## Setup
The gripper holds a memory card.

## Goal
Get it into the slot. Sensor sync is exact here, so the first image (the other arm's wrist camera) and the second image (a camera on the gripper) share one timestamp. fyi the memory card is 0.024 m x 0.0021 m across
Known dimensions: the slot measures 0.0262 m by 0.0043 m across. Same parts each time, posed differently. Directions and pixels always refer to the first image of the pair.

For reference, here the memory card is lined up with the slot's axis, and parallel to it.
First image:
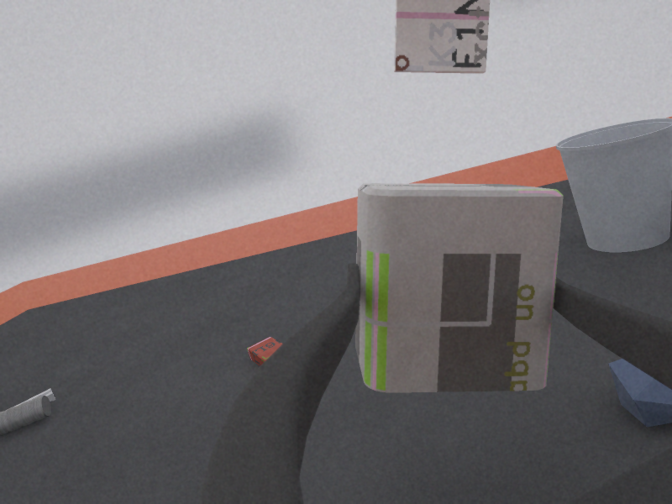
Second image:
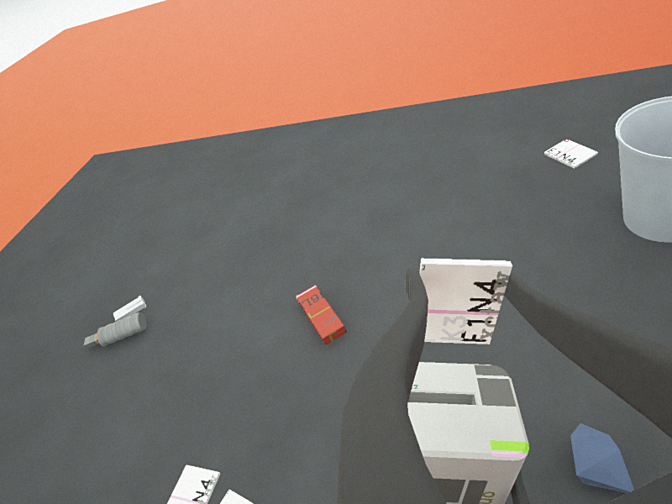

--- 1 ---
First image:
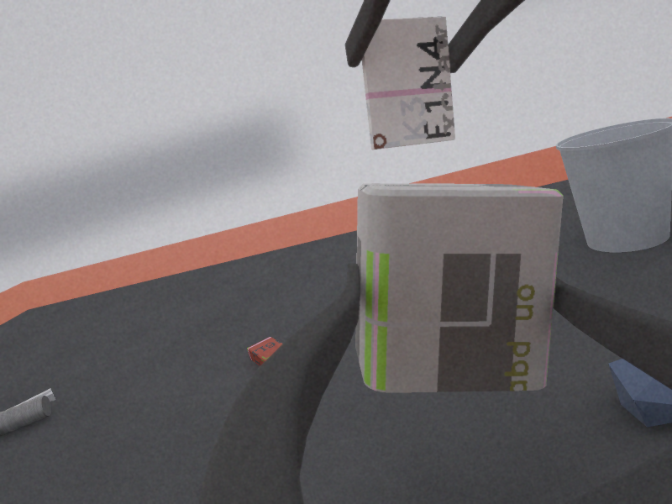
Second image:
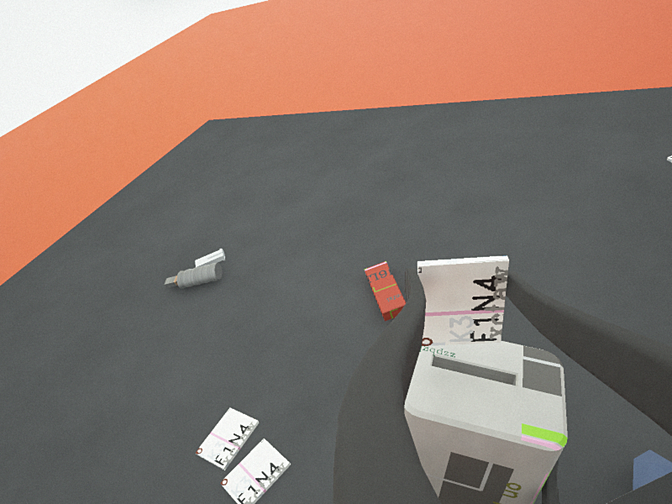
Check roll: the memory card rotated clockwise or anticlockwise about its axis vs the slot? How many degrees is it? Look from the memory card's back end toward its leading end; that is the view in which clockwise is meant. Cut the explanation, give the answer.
anticlockwise, 14 degrees
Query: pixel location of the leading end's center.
(414, 144)
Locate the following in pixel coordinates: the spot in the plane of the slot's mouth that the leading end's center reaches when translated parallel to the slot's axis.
(412, 185)
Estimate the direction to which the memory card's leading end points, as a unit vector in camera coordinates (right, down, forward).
[0.12, 0.98, 0.18]

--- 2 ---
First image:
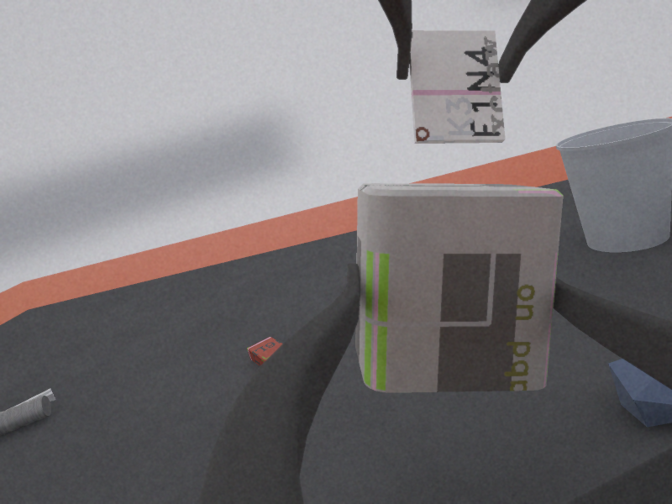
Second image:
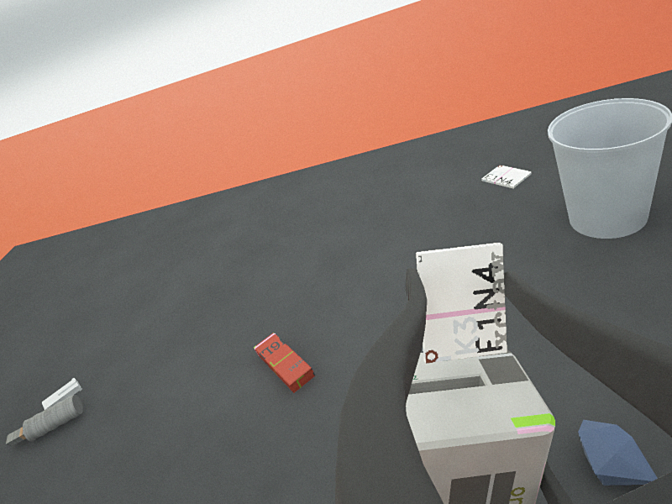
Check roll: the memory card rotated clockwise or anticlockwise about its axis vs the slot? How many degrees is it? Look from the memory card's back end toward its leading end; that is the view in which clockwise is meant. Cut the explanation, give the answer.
anticlockwise, 1 degree
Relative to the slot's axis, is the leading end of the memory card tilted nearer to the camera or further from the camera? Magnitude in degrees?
nearer, 19 degrees
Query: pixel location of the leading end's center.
(459, 142)
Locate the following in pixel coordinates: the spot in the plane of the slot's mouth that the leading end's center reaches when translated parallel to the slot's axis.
(457, 186)
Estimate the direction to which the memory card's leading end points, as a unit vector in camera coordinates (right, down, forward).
[0.03, 0.99, -0.16]

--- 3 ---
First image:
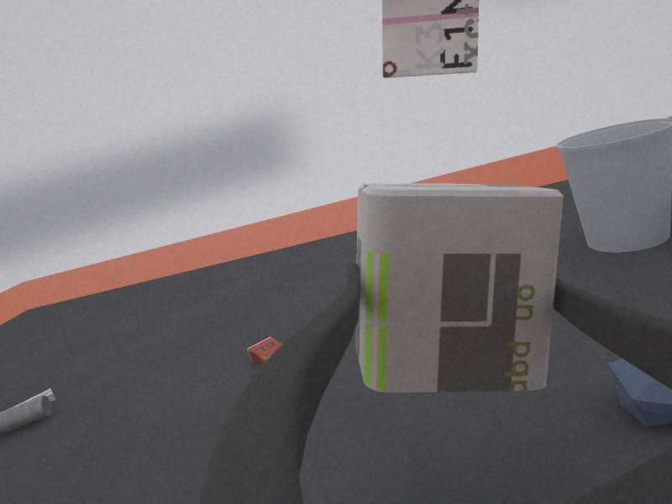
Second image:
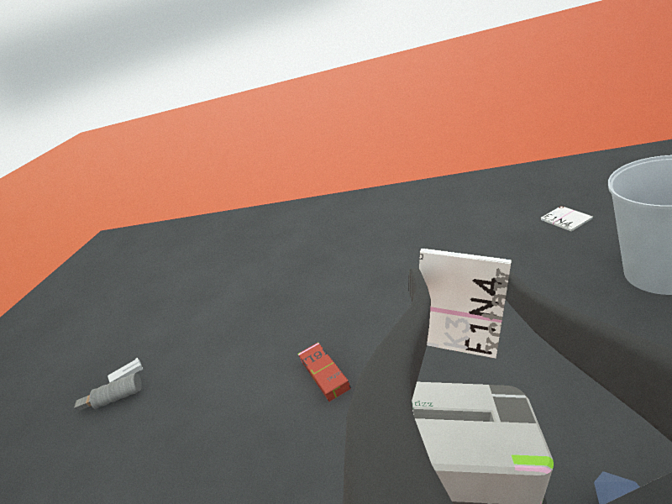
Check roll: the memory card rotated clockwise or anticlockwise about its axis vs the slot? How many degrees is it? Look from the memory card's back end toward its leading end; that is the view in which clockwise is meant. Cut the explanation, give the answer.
clockwise, 16 degrees
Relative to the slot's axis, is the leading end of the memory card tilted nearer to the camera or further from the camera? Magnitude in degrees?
0 degrees
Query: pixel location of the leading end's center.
(429, 74)
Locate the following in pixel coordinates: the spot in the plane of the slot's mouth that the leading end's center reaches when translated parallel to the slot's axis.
(424, 186)
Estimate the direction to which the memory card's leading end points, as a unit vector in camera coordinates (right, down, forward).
[0.02, 0.98, 0.18]

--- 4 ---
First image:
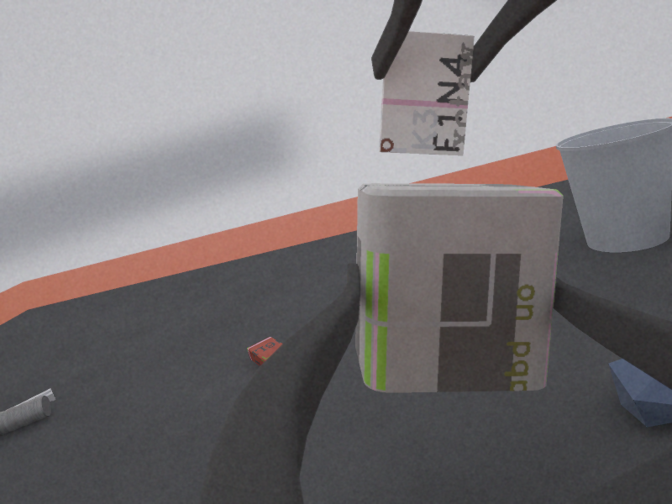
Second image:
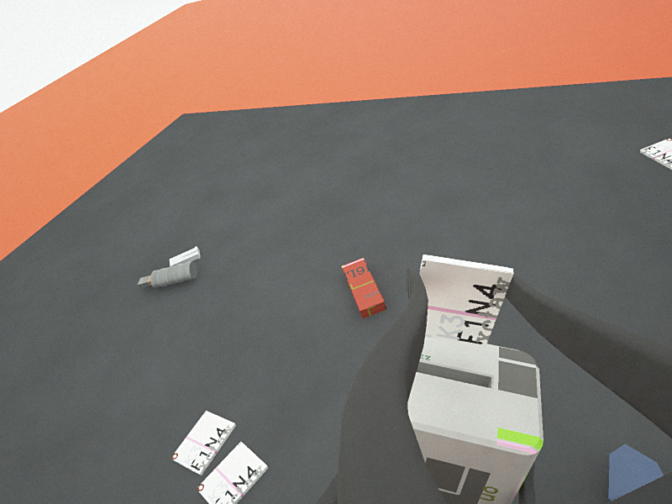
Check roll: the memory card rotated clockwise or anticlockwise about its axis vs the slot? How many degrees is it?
anticlockwise, 4 degrees
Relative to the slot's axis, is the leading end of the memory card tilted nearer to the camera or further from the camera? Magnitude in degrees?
further, 1 degree
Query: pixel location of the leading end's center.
(421, 154)
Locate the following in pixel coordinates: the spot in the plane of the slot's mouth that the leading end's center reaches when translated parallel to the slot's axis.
(419, 184)
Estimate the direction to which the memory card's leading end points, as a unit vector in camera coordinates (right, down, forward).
[-0.04, 0.98, 0.20]
